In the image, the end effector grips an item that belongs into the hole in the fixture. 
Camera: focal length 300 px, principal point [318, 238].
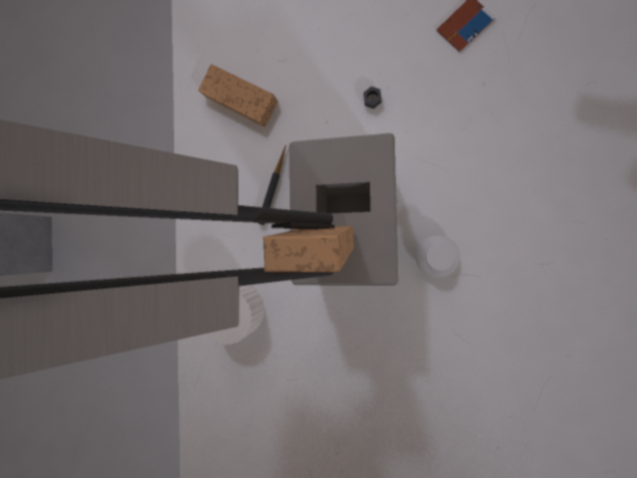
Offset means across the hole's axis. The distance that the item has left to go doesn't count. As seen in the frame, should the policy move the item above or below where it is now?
Above
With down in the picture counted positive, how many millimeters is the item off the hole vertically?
20.2 mm
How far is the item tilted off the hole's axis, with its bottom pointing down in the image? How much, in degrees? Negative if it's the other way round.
-6
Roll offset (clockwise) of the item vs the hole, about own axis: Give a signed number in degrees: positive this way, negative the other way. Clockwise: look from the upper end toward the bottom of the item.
0
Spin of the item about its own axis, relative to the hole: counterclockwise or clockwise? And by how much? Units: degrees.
0°
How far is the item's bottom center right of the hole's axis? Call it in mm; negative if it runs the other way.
-6.2
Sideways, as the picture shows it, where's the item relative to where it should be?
Too far left
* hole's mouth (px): [342, 198]
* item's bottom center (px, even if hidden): [330, 237]
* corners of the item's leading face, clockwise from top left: [308, 228], [351, 227], [352, 246], [309, 246]
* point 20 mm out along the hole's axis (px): [337, 191]
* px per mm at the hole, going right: 1.9
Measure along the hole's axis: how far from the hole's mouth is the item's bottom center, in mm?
Can't tell exactly when looking along the axis: roughly 0 to 16 mm. A look from the side would help.
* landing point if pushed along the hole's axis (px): [330, 237]
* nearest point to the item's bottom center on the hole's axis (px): [342, 197]
